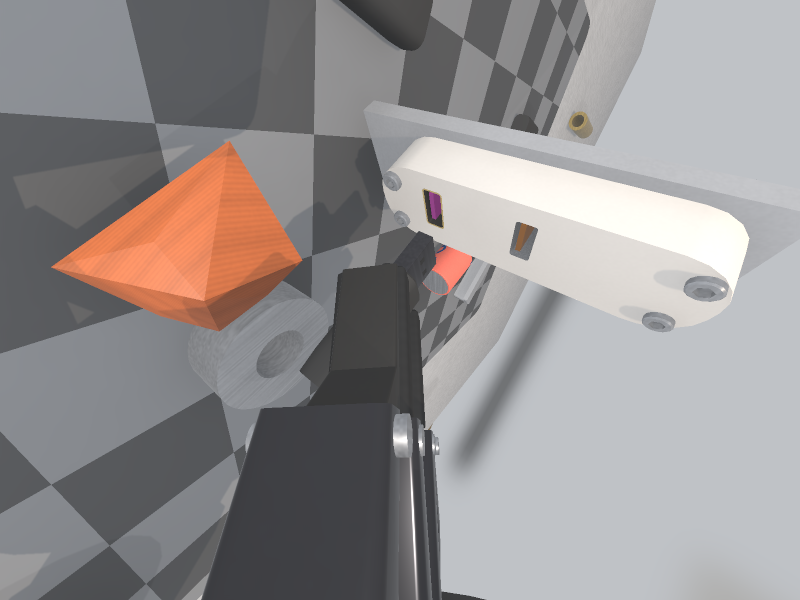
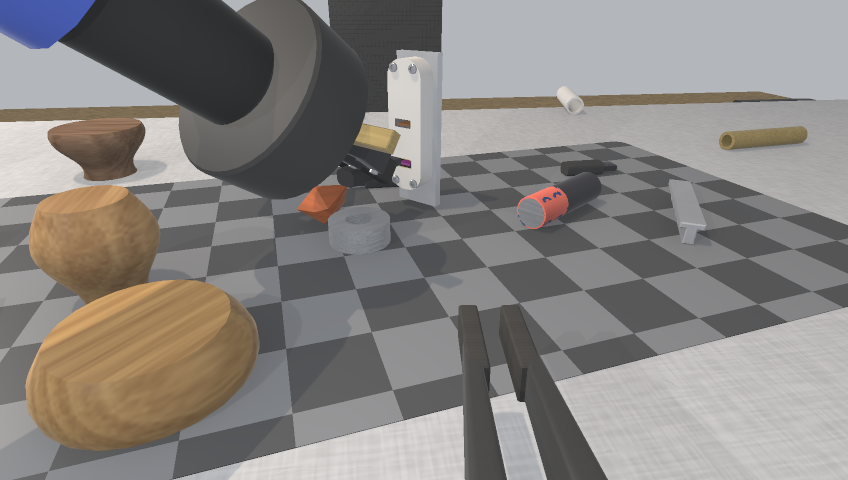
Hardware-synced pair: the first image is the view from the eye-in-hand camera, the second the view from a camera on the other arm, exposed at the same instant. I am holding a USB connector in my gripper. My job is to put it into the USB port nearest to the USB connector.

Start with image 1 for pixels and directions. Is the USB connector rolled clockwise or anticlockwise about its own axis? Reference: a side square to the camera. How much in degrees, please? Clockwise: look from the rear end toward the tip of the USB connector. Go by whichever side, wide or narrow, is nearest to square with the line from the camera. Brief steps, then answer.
Across its tip, its midline runs from (421, 244) to (435, 250)
Square to the camera, that would run from (421, 242) to (434, 252)
So it's rolled about 26° anticlockwise
Answer: anticlockwise, 26°

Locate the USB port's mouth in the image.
(433, 209)

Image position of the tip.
(428, 247)

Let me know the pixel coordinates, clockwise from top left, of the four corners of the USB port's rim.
(423, 189), (440, 195), (443, 228), (428, 222)

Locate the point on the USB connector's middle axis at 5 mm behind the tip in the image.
(417, 261)

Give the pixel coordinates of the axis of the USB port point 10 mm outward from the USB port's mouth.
(414, 234)

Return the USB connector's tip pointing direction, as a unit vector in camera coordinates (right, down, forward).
[0.57, -0.77, 0.28]

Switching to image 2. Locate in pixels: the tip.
(393, 159)

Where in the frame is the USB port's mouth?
(403, 162)

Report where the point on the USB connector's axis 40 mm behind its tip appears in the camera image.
(350, 176)

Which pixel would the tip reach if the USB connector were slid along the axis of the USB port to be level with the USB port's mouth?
(404, 155)

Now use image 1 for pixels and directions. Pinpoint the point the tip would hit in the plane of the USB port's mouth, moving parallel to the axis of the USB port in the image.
(449, 219)
